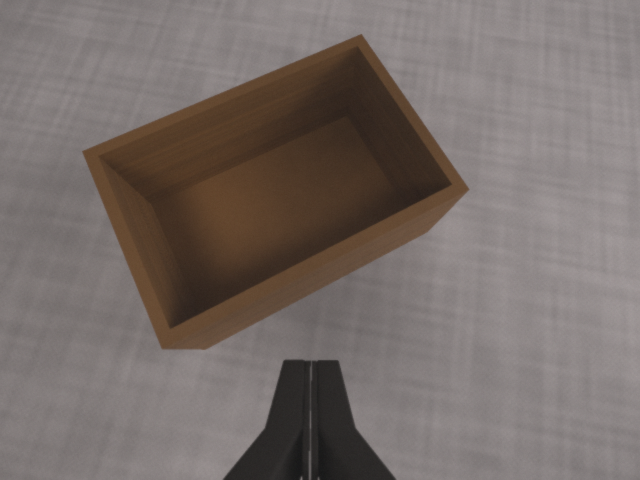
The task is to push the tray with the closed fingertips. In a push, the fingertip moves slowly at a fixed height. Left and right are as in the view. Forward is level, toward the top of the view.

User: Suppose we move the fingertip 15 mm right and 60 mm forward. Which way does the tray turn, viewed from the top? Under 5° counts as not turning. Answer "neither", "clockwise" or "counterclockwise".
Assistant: counterclockwise

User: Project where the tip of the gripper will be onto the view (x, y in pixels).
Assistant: (354, 199)

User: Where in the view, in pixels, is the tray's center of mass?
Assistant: (281, 202)

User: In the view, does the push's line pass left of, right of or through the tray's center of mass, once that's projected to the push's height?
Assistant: Right of it

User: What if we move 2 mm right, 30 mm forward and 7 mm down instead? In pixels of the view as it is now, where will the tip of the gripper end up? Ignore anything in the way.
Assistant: (316, 288)

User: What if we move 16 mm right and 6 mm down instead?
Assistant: (361, 379)

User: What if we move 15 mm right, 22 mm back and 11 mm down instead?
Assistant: (356, 450)
